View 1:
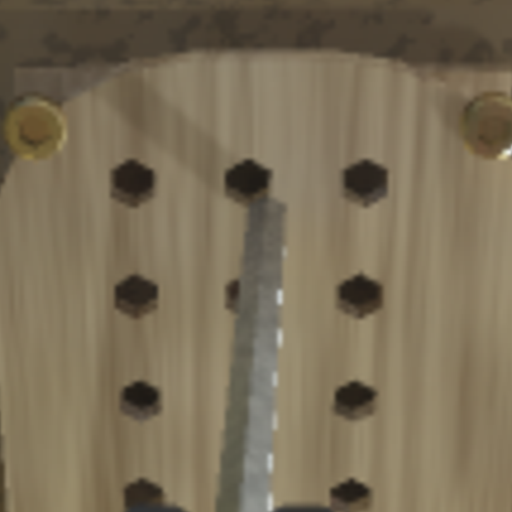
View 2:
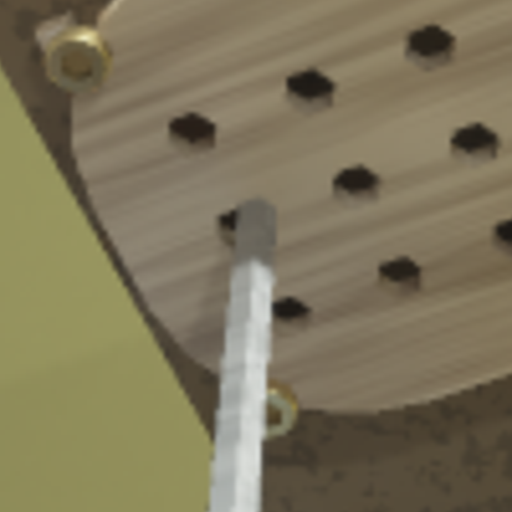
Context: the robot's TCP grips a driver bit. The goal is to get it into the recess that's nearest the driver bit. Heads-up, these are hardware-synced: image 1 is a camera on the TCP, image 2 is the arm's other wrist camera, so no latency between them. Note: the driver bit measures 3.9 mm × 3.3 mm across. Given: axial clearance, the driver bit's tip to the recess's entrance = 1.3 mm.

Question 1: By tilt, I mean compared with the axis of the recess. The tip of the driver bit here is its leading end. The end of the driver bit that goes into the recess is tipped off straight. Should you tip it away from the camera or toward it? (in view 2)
away
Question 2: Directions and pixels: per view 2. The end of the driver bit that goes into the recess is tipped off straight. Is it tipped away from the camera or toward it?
toward
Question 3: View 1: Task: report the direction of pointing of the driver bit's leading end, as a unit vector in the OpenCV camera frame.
[0.07, -0.54, 0.84]
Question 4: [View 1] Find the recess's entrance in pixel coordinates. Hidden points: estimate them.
(248, 183)
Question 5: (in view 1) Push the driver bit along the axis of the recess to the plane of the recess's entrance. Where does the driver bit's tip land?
(266, 208)
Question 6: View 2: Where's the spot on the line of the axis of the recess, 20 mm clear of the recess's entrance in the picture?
(228, 377)
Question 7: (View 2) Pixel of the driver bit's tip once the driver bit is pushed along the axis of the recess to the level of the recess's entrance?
(257, 204)
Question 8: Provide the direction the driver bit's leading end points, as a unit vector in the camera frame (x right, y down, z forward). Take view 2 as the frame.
[0.00, -0.45, 0.89]
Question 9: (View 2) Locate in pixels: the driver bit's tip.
(257, 213)
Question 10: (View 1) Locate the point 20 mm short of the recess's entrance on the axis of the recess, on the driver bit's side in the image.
(248, 283)
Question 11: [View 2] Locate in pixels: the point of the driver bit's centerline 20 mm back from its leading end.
(244, 372)
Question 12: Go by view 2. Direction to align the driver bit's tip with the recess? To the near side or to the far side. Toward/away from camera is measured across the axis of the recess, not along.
Far side
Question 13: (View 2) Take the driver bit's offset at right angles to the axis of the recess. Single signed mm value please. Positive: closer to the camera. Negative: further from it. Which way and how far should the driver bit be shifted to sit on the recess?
-3
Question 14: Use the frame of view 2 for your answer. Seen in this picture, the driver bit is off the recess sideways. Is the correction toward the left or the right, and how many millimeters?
Toward the left, 1 mm
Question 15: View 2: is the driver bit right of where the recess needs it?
yes
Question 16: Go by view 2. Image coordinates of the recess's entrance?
(240, 228)
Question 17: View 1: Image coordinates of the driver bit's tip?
(266, 214)
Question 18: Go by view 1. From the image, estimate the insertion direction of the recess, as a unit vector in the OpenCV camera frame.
[0.03, -0.57, 0.82]
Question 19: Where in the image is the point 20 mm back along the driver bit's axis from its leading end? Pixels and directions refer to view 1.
(259, 310)
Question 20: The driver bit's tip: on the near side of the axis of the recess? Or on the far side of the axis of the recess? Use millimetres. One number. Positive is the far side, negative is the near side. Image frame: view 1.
2
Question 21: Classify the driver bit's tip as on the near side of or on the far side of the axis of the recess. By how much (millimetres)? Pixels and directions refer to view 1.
2 mm to the far side
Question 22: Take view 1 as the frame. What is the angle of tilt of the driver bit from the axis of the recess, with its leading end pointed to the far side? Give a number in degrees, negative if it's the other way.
2
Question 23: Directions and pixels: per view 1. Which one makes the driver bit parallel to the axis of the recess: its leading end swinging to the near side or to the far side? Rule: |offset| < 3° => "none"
none
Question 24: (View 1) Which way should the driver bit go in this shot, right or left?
It should go left.
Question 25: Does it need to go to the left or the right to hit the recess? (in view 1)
left
